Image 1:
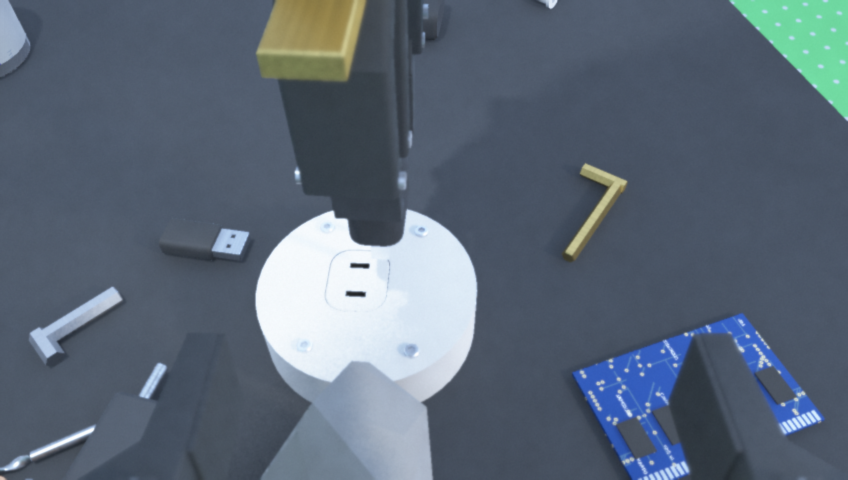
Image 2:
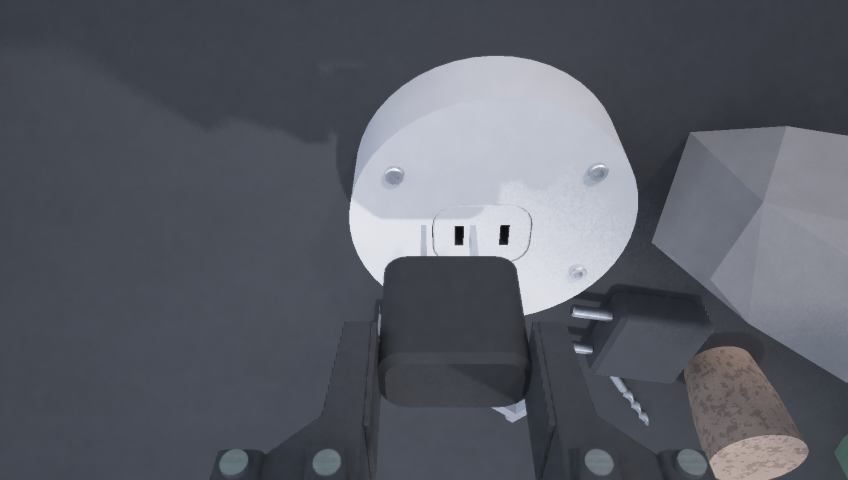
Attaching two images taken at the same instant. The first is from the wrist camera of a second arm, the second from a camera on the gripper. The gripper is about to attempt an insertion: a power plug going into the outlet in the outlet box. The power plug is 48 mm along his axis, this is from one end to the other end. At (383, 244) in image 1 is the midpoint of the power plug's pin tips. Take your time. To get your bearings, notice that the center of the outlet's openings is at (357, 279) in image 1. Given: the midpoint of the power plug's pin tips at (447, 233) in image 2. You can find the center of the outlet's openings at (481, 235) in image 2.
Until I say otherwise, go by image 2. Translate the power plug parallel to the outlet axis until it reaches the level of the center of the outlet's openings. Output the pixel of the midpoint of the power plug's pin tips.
(447, 212)
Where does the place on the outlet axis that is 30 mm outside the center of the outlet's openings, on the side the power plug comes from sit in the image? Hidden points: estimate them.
(490, 316)
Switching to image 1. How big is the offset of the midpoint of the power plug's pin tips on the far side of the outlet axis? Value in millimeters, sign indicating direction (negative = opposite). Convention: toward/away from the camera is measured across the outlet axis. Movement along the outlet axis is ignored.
7.9
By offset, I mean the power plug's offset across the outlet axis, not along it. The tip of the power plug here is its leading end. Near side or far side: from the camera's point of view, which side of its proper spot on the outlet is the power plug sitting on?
Far side
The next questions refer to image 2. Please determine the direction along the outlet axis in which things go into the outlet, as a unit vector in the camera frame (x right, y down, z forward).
[0.00, -0.67, 0.75]
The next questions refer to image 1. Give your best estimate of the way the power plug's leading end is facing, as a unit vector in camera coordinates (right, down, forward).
[0.01, 0.63, 0.77]
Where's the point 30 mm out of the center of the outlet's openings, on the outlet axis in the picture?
(350, 225)
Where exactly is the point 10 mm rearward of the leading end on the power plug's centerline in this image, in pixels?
(381, 226)
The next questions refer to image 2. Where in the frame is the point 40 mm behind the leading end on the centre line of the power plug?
(453, 356)
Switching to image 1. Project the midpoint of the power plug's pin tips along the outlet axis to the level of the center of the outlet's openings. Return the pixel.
(384, 259)
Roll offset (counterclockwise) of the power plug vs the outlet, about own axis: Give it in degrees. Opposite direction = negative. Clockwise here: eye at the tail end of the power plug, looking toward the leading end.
-1
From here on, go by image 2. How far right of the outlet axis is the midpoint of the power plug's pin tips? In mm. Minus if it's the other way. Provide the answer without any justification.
-9.1
